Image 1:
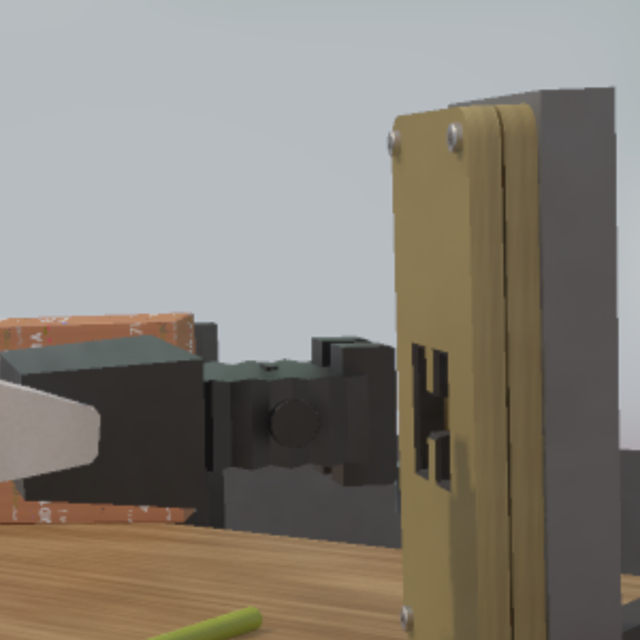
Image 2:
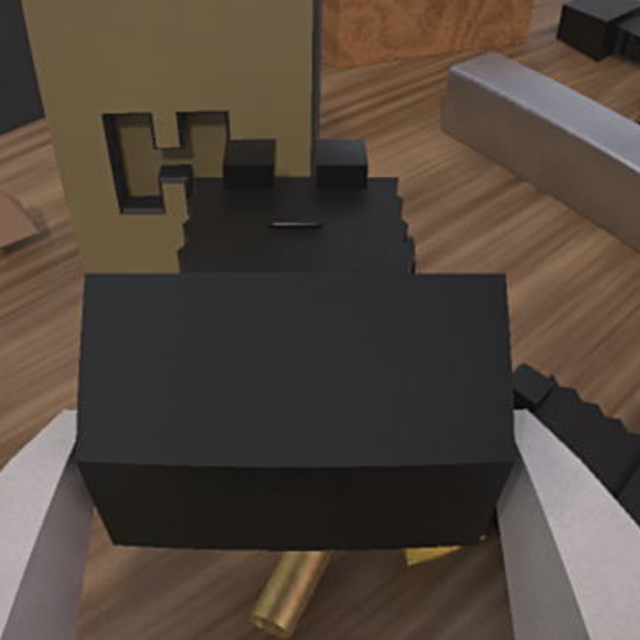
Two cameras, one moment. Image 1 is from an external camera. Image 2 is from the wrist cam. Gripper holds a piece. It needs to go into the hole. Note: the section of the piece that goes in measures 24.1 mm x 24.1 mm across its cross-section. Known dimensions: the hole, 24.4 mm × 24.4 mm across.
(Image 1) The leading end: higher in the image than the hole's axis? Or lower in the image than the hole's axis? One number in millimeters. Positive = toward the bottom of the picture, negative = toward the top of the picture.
-2
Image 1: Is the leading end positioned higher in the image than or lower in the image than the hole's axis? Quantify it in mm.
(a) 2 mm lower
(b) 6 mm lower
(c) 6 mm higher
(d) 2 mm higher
d
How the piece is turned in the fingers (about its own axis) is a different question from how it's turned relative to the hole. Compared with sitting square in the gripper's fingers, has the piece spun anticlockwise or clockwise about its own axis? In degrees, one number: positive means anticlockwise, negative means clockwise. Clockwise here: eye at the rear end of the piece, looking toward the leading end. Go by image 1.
0
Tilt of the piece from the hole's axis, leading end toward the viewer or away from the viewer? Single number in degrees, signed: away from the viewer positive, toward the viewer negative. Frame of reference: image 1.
1
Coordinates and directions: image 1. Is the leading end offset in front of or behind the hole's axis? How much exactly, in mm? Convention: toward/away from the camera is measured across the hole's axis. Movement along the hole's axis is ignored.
27 mm in front
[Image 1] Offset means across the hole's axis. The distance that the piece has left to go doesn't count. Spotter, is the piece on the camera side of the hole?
Yes
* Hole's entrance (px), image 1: (430, 415)
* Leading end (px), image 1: (379, 408)
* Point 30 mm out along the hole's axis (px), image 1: (277, 424)
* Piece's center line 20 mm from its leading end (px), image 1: (269, 412)
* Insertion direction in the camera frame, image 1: [0.99, -0.06, 0.11]
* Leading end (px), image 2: (295, 192)
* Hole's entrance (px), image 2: (170, 165)
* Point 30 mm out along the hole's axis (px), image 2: (144, 259)
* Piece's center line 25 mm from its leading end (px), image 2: (295, 282)
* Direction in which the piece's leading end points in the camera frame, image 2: [0.00, -0.68, 0.73]
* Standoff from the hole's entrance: 17 mm
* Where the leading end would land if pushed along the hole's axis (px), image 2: (297, 144)
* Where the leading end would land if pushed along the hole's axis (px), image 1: (469, 402)
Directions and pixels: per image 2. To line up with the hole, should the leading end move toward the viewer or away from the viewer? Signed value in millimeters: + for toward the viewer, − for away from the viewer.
-10
